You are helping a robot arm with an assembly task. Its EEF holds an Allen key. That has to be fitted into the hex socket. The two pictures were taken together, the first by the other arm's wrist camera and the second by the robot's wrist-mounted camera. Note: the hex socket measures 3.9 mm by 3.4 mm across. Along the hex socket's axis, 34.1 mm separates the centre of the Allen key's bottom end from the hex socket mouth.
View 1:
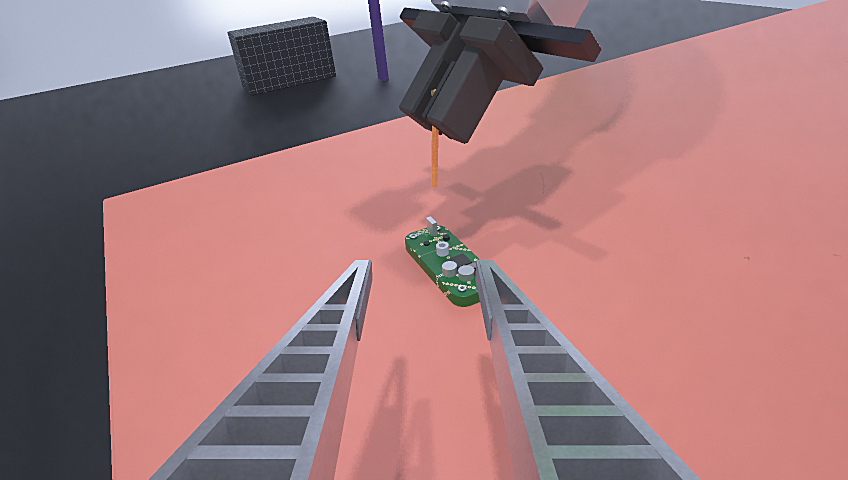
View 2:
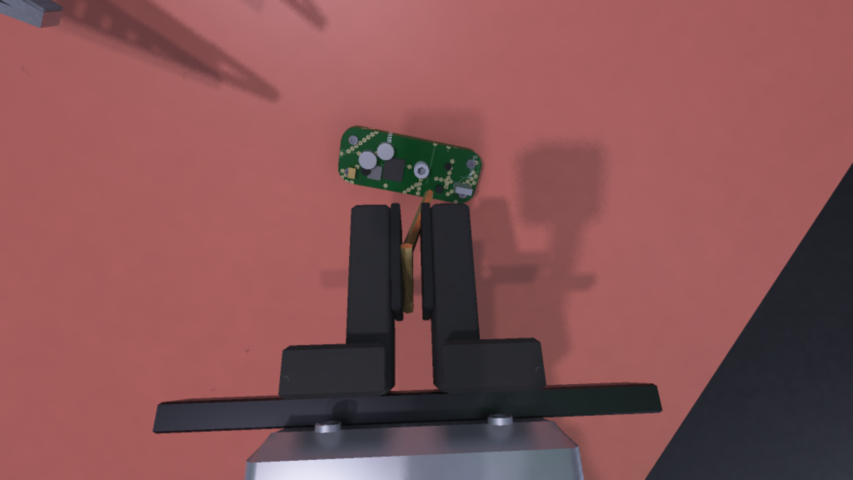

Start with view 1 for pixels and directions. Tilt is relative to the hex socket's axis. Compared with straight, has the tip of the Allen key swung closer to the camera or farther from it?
farther
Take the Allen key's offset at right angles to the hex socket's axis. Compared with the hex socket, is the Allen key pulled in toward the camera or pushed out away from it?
Pushed out
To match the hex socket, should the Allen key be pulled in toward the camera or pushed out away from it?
Pulled in
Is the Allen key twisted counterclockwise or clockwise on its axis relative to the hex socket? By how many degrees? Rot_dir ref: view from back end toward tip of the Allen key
Hard to tell from this view: probably between 1.0 degrees clockwise and 32.0 degrees counterclockwise. I'd look again from closer, or from another side.
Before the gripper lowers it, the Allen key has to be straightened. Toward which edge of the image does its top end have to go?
Left
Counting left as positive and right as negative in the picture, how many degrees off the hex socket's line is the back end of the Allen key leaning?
-4.7°
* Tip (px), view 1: [434, 186]
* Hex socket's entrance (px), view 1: [442, 245]
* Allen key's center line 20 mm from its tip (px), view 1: [434, 150]
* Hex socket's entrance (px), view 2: [421, 171]
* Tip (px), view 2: [429, 193]
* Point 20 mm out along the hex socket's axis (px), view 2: [423, 184]
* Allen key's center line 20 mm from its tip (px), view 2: [422, 212]
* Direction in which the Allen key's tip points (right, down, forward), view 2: [0.12, -0.41, 0.91]
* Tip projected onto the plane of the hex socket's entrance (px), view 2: [425, 169]
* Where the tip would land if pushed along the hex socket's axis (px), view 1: [438, 244]
